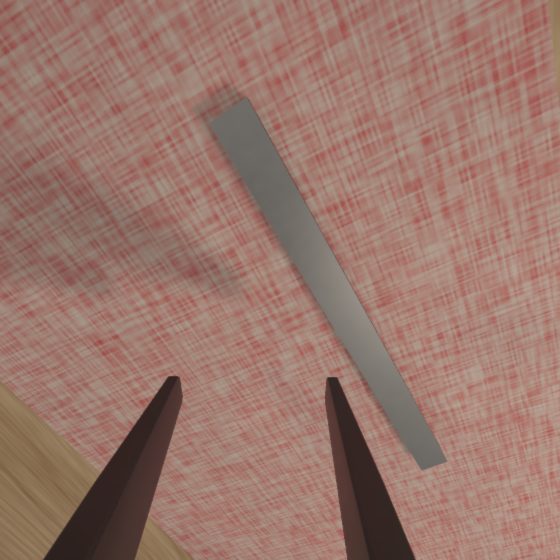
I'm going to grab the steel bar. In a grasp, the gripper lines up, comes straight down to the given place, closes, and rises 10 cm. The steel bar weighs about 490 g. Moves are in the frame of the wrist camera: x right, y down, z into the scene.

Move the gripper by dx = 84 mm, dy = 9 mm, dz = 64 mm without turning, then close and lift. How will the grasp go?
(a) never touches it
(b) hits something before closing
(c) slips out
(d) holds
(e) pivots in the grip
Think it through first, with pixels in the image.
Open fingertips: (346, 367) and (444, 368)
Their height above the table: 5 mm
Way in: clear.
The fingers overlap it by 8 mm from their tips.
Width at the pads: 32 mm
Once gripped, the pads press on it about 30° from head-on.
Weight: about 490 g
Center of mass: (355, 327), 35 mm horizontally from the middle of where it's gripped
That's more twist than the pads can resist.
Answer: e

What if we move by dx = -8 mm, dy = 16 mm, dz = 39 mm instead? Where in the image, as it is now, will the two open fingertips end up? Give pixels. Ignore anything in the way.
(187, 393) and (300, 394)

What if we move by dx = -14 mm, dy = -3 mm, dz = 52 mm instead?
(184, 353) and (289, 354)

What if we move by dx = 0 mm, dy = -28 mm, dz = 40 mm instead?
(203, 312) and (315, 313)

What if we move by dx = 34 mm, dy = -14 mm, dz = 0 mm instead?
(261, 353) and (404, 354)
